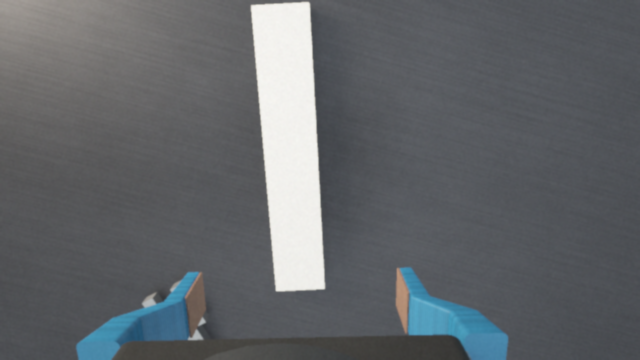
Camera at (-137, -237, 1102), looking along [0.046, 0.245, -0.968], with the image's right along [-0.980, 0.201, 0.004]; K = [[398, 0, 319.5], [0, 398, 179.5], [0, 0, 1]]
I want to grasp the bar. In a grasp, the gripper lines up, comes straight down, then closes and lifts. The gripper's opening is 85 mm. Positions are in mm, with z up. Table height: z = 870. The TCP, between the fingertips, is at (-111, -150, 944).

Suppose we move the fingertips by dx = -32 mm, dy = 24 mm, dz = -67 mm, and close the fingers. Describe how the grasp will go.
A finger hits the bar on the way in.

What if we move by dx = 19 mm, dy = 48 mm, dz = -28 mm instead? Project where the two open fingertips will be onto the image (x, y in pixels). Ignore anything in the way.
(209, 349) and (366, 345)

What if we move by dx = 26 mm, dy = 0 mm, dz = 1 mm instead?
(147, 303) and (339, 299)
